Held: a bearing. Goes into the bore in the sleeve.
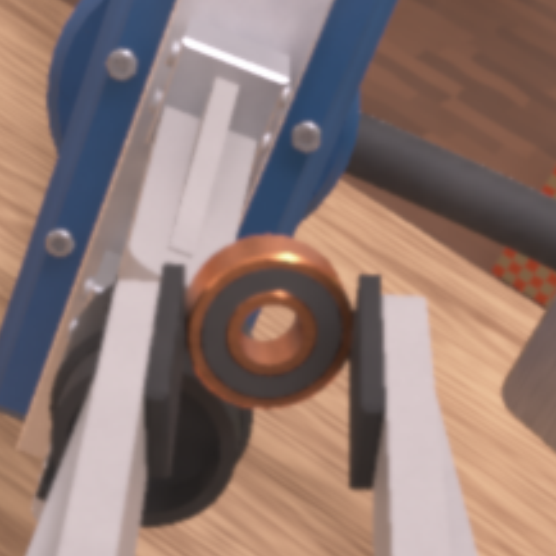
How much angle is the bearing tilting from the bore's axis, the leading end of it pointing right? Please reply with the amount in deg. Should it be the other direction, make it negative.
-8
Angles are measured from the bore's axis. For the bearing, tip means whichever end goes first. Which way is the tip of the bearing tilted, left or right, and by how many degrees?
Left, 8 degrees
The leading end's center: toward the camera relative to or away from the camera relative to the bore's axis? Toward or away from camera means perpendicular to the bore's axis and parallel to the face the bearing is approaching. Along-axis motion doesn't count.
Toward
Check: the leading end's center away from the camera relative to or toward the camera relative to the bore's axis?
Toward
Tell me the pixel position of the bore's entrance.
(143, 447)
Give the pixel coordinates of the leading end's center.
(264, 312)
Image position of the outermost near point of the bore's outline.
(152, 379)
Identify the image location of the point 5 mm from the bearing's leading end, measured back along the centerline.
(270, 331)
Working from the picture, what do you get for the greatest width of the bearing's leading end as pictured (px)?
164
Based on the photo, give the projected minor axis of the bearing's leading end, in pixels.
148
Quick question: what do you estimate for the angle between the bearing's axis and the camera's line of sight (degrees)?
24
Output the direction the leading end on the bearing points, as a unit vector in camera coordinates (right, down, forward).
[-0.06, -0.45, 0.89]
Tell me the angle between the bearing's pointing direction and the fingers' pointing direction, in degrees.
21
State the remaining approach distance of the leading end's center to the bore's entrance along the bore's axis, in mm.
2.0 mm
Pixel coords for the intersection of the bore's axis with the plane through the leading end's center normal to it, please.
(141, 456)
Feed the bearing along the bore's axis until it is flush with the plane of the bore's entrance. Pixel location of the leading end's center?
(265, 304)
